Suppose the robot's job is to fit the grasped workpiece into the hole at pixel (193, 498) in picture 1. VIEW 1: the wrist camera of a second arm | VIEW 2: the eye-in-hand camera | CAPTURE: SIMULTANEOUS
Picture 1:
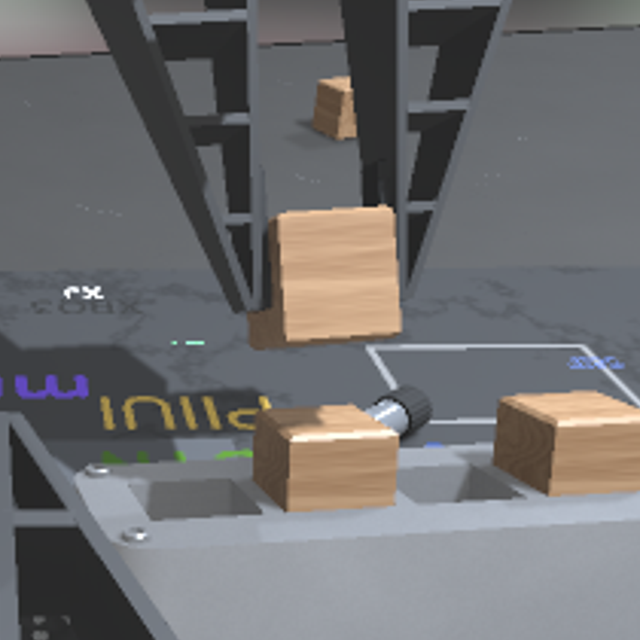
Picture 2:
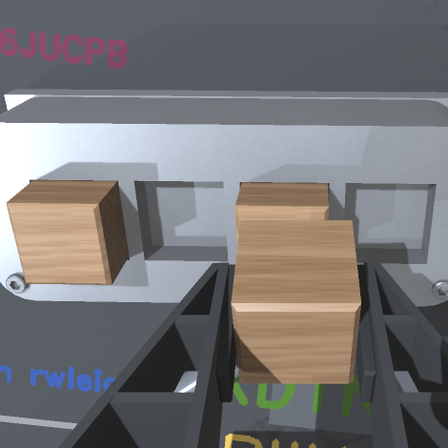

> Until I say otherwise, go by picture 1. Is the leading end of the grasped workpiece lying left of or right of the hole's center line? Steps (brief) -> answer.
Leading end at (322, 344), hole at (193, 498)
Gap along the axis ≈ 30.1 mm
Pushed straight in, it lands at (314, 502)
Its miss has a component of 121.0 px right
Scale that way ≈ 5.45 px/mm
Offset = 121.0 / 5.45 = 22.2 mm
Final answer: right

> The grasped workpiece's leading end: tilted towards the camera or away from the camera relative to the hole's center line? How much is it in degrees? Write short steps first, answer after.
If it were straight, the grasped workpiece would be seen about 78° from end-on
It's seen about 91° from end-on
Its back end leans 91 - 78 = 13° away from the camera, so its leading end points towards the camera
Final answer: towards, 13 deg

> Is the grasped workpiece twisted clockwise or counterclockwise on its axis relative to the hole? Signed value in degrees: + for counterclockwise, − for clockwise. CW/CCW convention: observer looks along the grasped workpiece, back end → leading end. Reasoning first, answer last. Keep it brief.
Across its leading end, its midline runs from (272, 348) to (371, 340)
Matched to the hole, that would run from (272, 348) to (371, 340)
So it's rolled about 0°
Final answer: 0

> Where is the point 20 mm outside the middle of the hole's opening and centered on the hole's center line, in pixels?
(195, 397)

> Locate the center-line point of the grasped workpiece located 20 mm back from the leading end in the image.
(314, 233)

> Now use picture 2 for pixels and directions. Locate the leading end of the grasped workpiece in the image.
(296, 258)

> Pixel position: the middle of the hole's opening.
(387, 224)

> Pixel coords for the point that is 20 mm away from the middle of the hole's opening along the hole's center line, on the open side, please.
(398, 263)

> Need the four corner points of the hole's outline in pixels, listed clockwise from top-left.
(345, 183), (436, 184), (426, 264), (342, 263)

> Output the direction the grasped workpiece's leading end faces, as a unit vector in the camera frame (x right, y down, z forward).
[0.00, -0.68, 0.73]

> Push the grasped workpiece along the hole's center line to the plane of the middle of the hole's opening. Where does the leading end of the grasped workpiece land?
(299, 200)

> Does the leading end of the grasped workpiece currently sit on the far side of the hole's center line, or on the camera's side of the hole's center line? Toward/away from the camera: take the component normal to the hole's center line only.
camera's side

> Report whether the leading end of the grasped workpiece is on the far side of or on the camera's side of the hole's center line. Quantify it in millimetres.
camera's side, 9.1 mm
